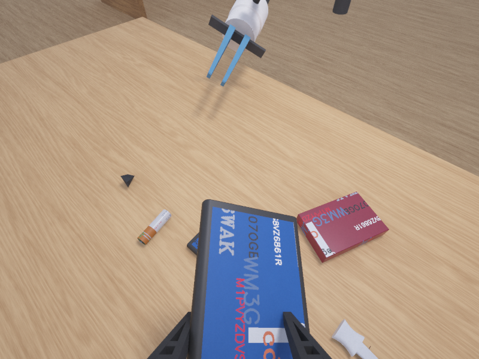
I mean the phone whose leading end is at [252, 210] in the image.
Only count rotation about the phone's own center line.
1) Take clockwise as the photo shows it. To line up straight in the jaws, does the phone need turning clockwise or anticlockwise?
Anticlockwise
